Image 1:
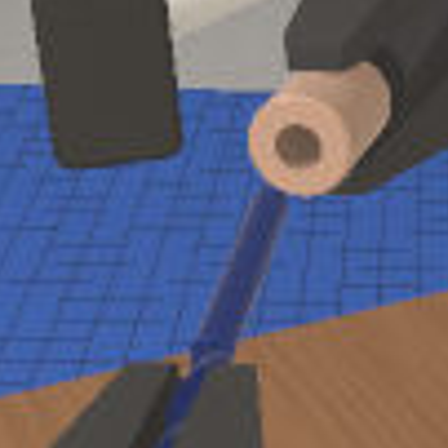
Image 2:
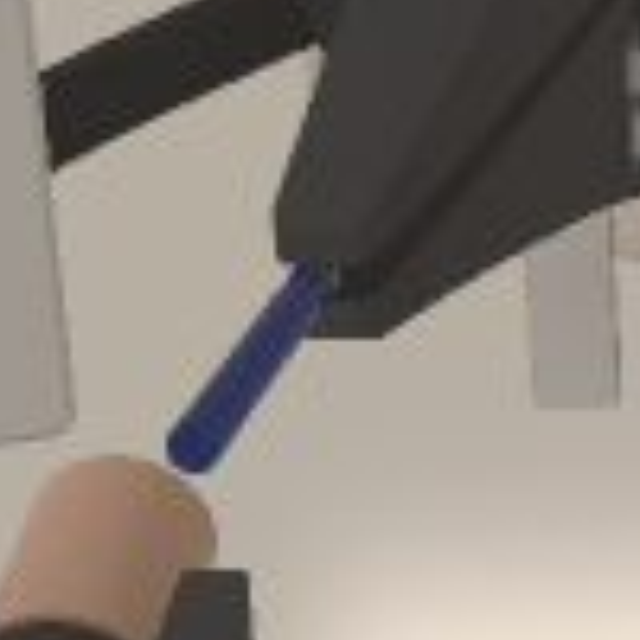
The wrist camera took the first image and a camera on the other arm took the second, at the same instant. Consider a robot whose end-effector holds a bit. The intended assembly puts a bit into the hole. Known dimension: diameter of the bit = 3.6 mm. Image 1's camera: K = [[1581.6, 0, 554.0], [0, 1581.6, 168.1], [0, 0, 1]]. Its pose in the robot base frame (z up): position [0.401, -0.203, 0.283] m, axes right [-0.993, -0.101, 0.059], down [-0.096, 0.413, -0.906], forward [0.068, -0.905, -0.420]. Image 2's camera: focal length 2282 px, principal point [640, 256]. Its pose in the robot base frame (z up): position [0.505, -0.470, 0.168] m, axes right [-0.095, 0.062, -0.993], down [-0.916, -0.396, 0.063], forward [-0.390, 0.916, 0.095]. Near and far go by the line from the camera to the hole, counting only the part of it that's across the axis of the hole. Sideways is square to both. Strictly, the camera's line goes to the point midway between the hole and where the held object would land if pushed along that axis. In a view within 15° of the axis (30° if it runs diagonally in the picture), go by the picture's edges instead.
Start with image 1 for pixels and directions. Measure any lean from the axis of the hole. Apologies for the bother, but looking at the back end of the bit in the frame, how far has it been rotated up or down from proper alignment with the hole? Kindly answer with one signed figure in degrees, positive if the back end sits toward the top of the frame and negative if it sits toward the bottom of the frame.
-6°

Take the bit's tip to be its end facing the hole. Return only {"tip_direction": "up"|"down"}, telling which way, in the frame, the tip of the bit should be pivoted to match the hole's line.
{"tip_direction": "down"}

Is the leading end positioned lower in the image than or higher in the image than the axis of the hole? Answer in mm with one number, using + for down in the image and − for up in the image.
2

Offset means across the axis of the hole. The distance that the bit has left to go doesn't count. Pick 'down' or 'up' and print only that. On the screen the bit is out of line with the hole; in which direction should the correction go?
up

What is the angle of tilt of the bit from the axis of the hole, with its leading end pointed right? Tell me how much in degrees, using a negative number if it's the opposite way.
-8

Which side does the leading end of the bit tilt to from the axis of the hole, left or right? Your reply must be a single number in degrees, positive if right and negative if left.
-8
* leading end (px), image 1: [272, 202]
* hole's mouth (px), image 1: [298, 147]
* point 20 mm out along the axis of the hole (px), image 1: [231, 221]
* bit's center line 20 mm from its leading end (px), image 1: [229, 309]
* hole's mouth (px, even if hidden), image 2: [124, 531]
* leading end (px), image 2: [190, 451]
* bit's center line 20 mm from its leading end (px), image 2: [272, 337]
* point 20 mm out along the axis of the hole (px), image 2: [183, 367]
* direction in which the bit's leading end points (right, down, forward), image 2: [-0.11, 0.33, -0.94]
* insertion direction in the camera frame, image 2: [0.00, 0.45, -0.89]
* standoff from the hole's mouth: 9 mm
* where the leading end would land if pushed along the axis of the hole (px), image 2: [163, 532]
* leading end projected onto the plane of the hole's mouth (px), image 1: [300, 169]
